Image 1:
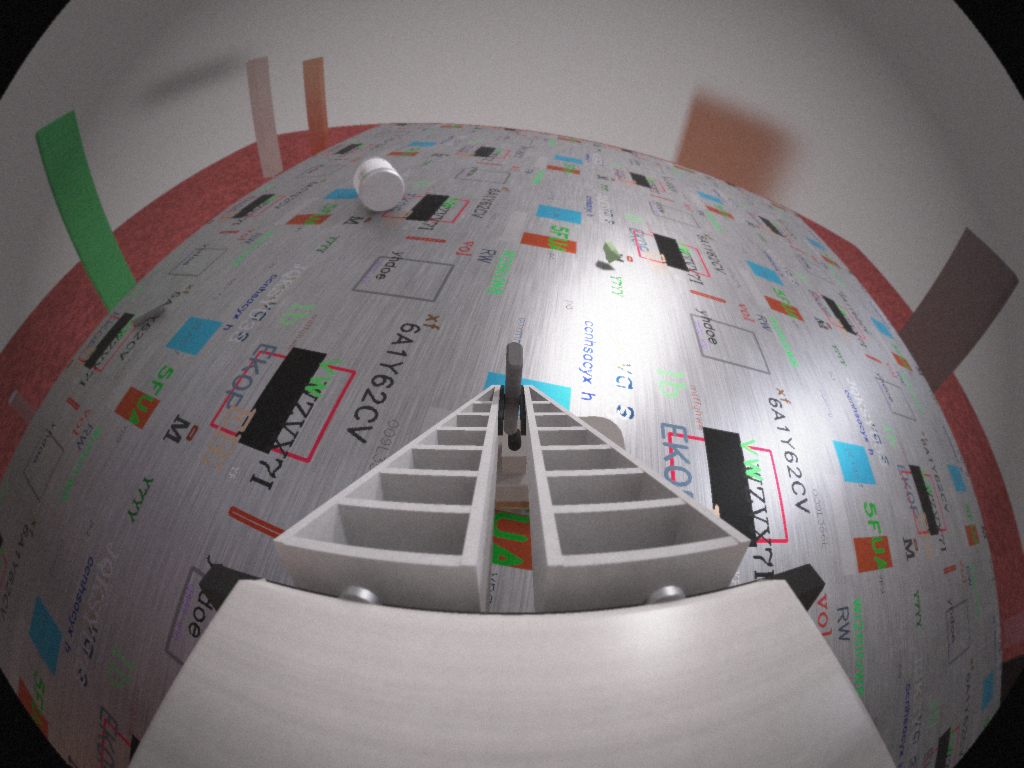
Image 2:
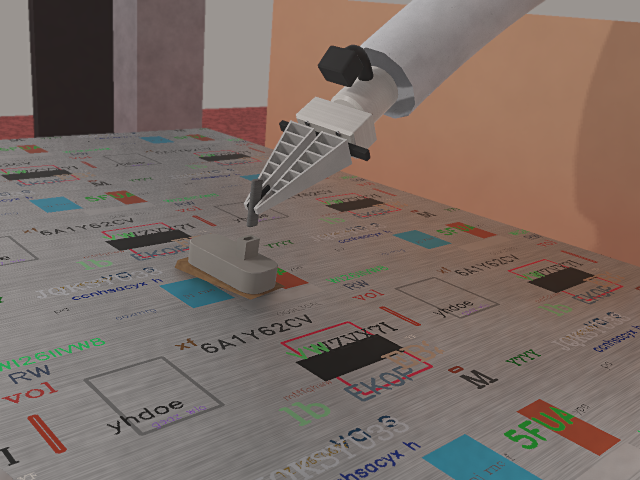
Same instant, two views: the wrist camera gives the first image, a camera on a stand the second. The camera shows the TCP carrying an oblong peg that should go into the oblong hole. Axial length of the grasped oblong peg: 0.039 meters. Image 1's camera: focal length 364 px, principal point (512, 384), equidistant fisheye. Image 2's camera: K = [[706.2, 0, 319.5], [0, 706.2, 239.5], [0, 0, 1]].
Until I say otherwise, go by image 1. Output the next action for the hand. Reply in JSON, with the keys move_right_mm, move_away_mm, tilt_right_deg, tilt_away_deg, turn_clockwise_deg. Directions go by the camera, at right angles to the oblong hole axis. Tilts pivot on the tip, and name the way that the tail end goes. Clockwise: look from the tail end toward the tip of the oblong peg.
{"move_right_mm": 1.6, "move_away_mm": 0.1, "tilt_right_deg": -2, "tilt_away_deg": 1, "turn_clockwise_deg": 0}
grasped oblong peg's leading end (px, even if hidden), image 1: (510, 423)
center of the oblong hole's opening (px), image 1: (514, 439)
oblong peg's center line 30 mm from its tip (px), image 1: (513, 373)
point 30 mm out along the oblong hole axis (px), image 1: (514, 393)
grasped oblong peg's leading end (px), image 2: (251, 225)
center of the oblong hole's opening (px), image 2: (248, 238)
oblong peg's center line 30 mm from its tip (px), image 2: (256, 190)
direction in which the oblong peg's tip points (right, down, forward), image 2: [-0.14, 0.93, 0.33]
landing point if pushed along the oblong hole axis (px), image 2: (250, 239)
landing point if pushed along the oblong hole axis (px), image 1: (510, 439)
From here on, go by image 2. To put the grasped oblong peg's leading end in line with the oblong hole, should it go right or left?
left
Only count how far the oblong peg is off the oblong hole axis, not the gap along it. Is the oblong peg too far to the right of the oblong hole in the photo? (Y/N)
Y
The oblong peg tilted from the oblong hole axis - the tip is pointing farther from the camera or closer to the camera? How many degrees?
closer, 3°
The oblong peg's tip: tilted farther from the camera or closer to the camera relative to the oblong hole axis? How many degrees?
closer, 3°
